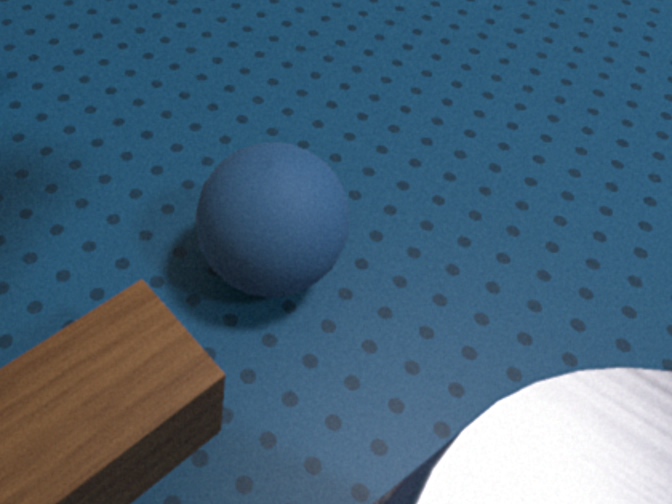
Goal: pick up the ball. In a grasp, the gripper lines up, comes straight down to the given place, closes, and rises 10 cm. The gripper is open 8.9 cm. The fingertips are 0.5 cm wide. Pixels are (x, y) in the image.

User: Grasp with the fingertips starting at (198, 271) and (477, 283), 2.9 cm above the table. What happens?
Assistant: A finger catches its edge, and pushes it aside.
